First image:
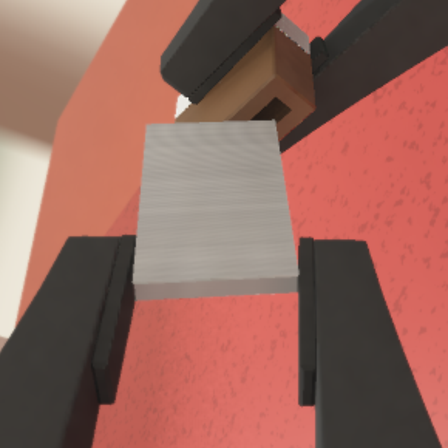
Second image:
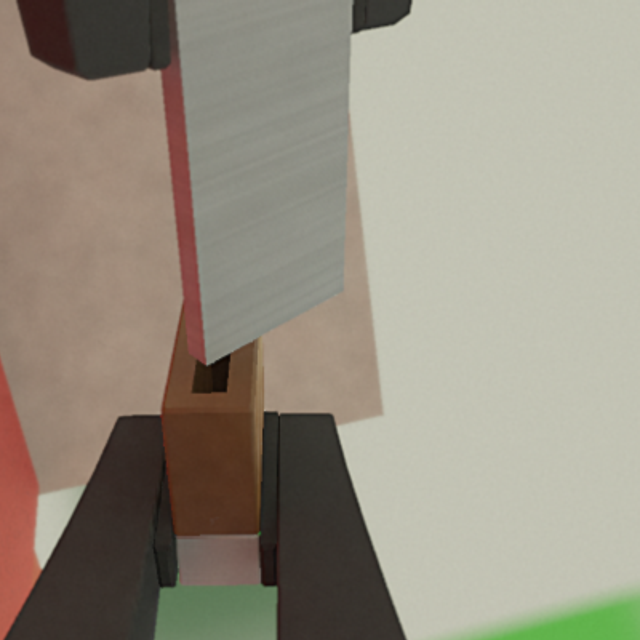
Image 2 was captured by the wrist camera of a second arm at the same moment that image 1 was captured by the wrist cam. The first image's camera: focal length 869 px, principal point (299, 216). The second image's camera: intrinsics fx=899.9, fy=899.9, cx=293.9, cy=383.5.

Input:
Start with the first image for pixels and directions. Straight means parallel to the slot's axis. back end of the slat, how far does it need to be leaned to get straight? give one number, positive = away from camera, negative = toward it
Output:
+4°
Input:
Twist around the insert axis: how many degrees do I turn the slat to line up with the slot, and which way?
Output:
47°, counterclockwise
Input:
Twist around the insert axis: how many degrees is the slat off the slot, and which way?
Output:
47°, clockwise
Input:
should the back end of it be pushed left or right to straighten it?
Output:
left
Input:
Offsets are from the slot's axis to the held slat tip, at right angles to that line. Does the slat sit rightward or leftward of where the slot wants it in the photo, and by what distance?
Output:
Leftward, 4.5 mm
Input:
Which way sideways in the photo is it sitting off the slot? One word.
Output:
left
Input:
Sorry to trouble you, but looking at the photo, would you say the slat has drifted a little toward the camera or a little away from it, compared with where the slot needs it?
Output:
toward
